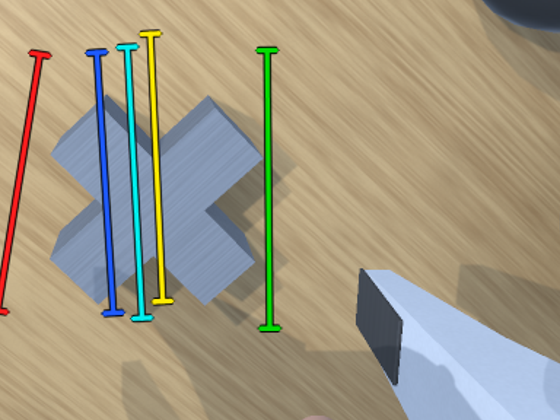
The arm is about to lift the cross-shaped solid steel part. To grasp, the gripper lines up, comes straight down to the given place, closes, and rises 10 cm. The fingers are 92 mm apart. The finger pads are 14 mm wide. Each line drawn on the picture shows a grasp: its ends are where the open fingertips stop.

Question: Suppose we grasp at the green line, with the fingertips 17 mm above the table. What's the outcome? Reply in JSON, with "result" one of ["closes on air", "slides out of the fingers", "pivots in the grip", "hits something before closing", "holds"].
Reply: {"result": "slides out of the fingers"}
